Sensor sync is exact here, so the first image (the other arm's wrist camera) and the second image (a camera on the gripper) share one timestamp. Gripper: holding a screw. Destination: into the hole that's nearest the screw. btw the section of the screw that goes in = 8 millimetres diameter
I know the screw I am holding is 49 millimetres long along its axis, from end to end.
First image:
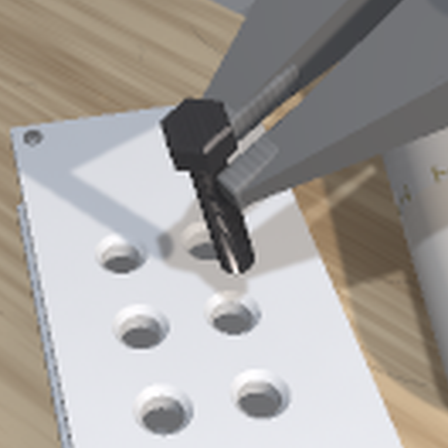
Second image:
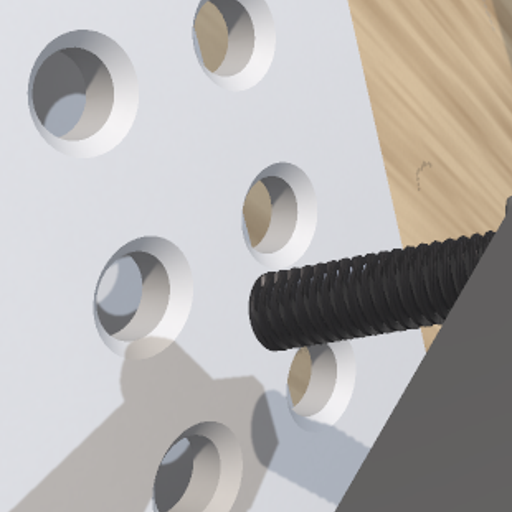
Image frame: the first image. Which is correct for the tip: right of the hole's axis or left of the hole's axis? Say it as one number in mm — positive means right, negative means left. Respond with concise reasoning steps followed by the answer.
Tip at [237, 259], hole at [232, 312]
Gap along the axis ≈ 17.7 mm
Pushed straight in, it lands at [232, 312]
Its miss has a component of 0.3 px right
Scale that way ≈ 4.43 px/mm
Offset = 0.3 / 4.43 = 0.1 mm
Answer: 0.1
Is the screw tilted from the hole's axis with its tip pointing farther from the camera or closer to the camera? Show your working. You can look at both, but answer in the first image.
Tip at [237, 259]
30 mm back along its center line: [212, 180]
If it were straight, that would be at [246, 158]
The difference has a component of 20.4 px closer to the camera
At about 3.46 px/mm, that's 20.4 / 3.46 = 5.9 mm
Its rear end leans asin(5.9 / 30) = 11° that way, so its tip points farther from the camera
Answer: Farther
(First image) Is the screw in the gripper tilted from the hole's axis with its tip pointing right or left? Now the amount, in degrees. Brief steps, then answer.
Tip at [237, 259]
30 mm back along its center line: [212, 180]
If it were straight, that would be at [246, 158]
The difference has a component of 31.4 px left
At about 5.05 px/mm, that's 31.4 / 5.05 = 6.2 mm
Its rear end leans asin(6.2 / 30) = 12° that way, so its tip points right
Answer: Right, 12°
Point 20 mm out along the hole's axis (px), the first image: [237, 252]
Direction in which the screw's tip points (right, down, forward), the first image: [0.28, 0.58, 0.77]
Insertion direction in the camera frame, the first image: [0.04, 0.73, 0.69]
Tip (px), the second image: [270, 312]
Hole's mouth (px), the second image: [145, 297]
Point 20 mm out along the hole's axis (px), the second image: [288, 313]
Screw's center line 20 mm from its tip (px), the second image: [455, 279]
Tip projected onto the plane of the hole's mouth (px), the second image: [145, 298]
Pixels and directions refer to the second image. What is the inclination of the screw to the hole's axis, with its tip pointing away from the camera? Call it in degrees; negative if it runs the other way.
-9
